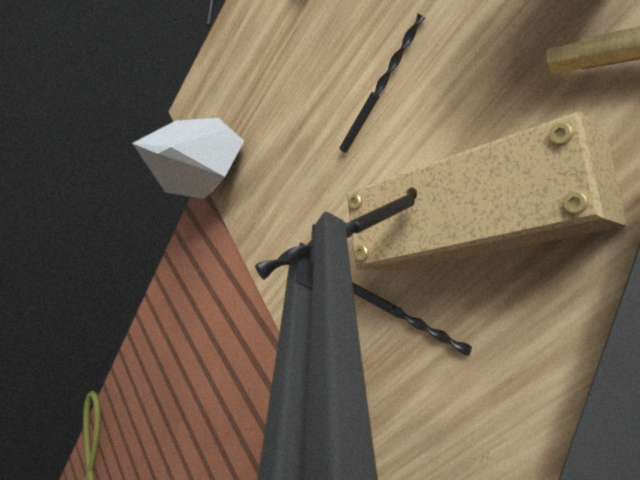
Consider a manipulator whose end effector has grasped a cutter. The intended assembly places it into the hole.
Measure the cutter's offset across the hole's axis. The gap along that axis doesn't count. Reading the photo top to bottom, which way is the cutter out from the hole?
Toward the bottom

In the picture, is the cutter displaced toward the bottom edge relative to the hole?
Yes

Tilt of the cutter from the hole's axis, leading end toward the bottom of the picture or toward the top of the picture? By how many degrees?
21.7 degrees up

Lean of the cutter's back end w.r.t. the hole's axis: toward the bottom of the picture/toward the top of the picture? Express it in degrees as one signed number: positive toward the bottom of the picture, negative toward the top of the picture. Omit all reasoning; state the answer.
+21.7
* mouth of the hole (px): (410, 194)
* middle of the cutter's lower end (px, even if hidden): (410, 200)
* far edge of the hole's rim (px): (405, 193)
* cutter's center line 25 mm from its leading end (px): (365, 221)
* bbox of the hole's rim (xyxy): [405, 188, 416, 201]
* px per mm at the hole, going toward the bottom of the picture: 2.8
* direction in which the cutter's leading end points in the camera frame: [0.67, -0.32, 0.67]
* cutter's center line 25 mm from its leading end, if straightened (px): (364, 191)
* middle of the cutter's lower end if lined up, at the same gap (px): (403, 192)
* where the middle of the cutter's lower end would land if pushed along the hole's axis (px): (417, 201)
